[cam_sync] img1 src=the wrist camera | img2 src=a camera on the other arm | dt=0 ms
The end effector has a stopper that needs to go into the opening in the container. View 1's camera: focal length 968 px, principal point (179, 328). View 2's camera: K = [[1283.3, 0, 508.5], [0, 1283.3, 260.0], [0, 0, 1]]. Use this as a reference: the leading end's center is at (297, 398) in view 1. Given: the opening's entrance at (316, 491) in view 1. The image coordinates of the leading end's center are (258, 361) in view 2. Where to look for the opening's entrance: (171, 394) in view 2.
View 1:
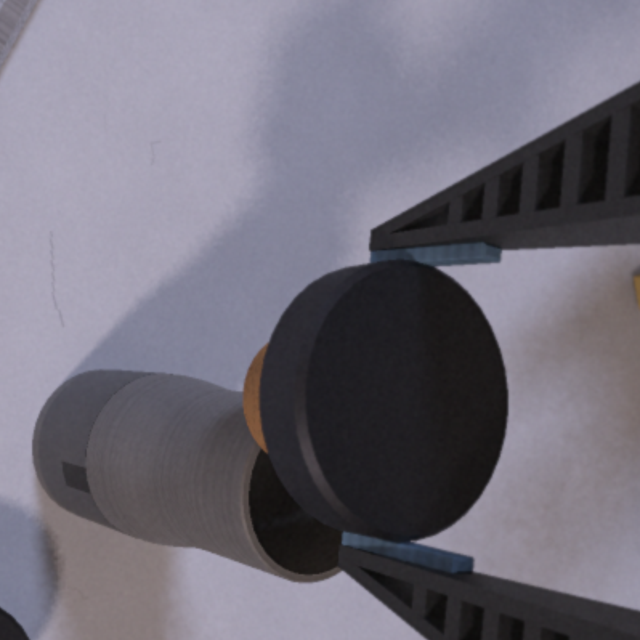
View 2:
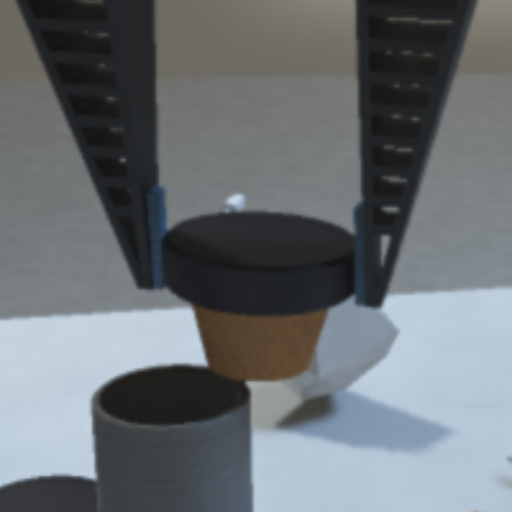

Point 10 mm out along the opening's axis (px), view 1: (356, 499)
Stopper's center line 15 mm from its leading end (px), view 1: (357, 398)
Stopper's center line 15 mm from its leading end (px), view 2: (261, 292)
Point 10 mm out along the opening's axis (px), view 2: (169, 348)
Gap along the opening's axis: 4.4 mm
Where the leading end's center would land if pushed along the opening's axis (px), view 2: (259, 381)
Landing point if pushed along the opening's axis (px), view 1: (280, 396)
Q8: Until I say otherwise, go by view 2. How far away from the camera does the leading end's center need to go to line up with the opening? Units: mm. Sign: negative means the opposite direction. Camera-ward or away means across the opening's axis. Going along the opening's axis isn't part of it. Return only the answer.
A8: -4.2
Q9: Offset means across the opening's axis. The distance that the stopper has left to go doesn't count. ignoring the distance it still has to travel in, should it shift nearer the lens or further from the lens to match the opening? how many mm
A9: nearer the lens, 4.2 mm
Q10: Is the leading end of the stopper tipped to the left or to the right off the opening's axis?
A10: Left
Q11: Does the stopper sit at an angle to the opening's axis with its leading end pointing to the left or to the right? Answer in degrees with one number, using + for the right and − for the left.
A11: -3
